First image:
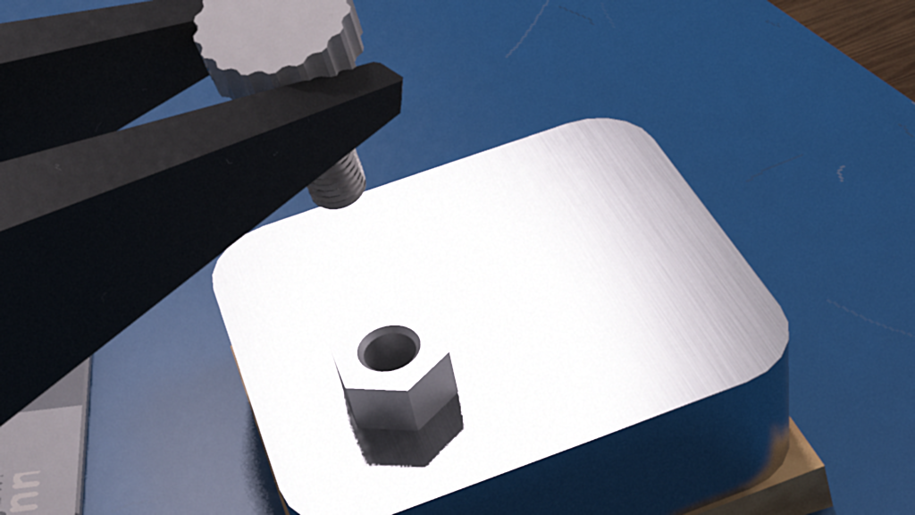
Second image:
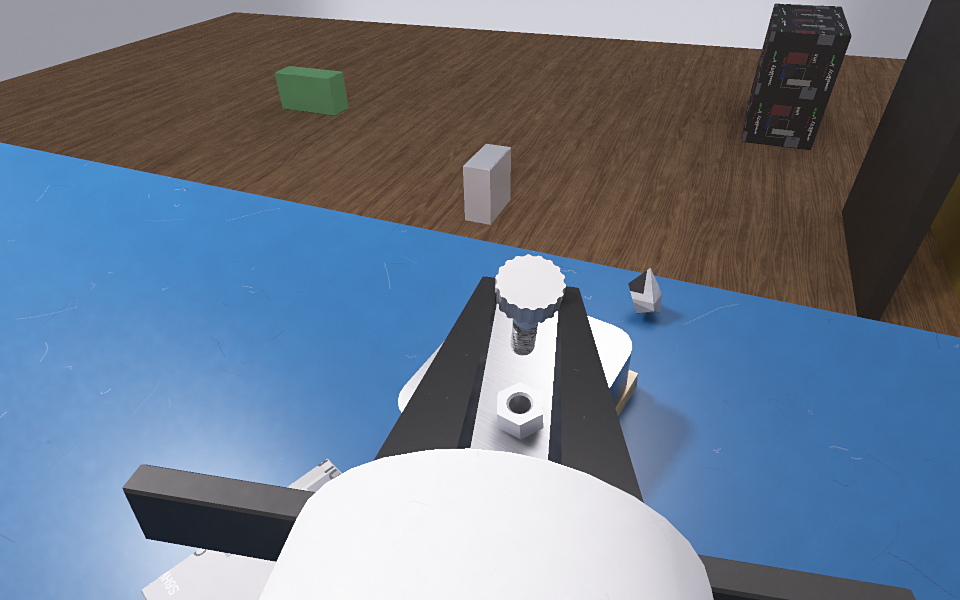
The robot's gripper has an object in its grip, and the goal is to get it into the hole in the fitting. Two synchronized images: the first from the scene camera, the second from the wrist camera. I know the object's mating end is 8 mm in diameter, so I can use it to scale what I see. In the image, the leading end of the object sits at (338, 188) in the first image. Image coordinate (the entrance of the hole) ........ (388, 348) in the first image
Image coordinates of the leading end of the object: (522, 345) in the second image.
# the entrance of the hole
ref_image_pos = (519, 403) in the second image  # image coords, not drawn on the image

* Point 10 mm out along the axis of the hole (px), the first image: (376, 301)
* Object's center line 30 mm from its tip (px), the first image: (279, 34)
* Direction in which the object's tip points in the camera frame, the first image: [0.18, 0.58, 0.80]
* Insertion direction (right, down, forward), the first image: [0.15, 0.73, 0.67]
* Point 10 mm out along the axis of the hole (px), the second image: (518, 386)
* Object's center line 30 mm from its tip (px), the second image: (529, 288)
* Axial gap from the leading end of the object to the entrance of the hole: 35.5 mm
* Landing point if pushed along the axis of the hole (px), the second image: (526, 410)
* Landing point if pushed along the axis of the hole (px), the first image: (386, 366)
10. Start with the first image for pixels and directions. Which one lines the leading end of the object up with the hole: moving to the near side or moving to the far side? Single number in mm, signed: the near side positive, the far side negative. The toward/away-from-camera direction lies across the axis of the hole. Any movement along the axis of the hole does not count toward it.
-3.8
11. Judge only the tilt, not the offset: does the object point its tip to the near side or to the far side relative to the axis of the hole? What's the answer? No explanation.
Far side
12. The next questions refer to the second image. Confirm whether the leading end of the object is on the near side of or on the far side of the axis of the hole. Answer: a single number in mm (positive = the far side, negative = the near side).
-3.2
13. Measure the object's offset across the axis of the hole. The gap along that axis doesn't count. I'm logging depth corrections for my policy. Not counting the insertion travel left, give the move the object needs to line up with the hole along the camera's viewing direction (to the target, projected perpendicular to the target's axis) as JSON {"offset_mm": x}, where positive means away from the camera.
{"offset_mm": 3.2}
